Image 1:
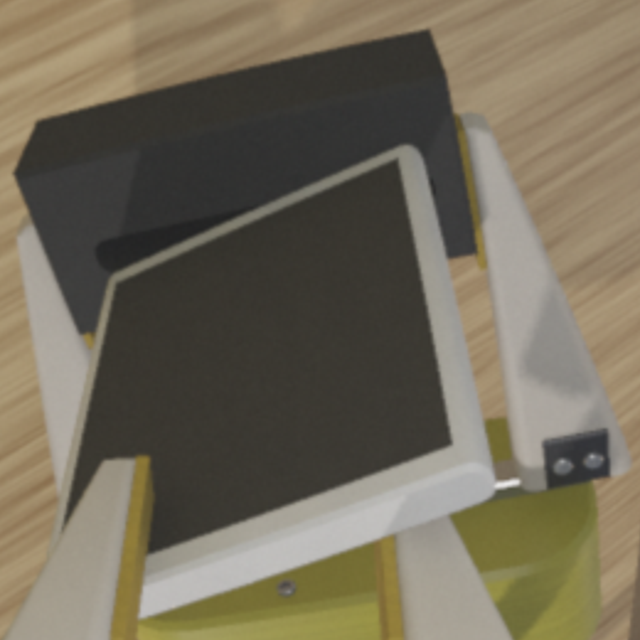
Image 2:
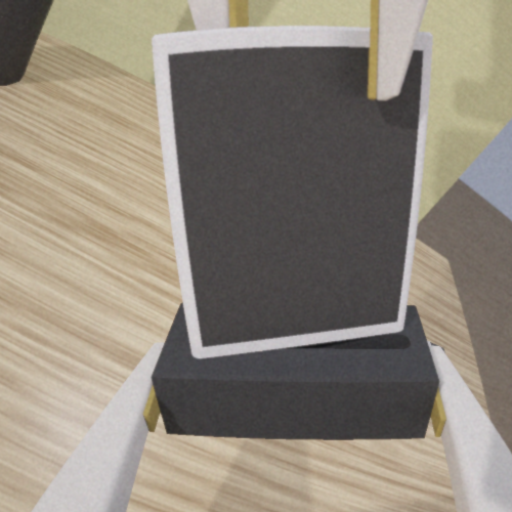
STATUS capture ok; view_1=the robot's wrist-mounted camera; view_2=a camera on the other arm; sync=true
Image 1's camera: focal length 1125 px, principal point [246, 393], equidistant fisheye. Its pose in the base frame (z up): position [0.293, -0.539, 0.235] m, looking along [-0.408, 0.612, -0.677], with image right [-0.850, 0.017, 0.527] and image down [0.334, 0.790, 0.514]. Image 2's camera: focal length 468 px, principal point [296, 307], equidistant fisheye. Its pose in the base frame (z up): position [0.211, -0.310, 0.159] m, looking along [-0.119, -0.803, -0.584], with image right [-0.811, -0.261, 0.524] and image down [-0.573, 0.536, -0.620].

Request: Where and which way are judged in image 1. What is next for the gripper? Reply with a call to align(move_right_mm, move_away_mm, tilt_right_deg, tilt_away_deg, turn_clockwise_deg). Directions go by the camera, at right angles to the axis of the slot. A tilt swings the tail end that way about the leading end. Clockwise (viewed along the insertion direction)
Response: align(0.3, -0.1, 0, 0, 13)

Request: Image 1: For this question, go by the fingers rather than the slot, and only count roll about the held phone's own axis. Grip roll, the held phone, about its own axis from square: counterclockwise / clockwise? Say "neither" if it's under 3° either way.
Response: Counterclockwise
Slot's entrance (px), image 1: [262, 222]
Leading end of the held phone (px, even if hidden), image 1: [260, 223]
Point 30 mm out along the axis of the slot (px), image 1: [260, 302]
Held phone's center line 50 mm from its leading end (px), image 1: [255, 369]
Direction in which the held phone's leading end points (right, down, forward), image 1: [0.03, -0.61, 0.79]
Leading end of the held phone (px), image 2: [301, 340]
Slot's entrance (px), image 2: [301, 340]
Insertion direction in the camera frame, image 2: [0.00, 0.83, 0.55]
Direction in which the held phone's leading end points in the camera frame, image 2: [0.01, 0.83, 0.55]
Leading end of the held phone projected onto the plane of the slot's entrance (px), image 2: [301, 340]
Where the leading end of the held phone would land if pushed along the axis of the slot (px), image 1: [260, 222]
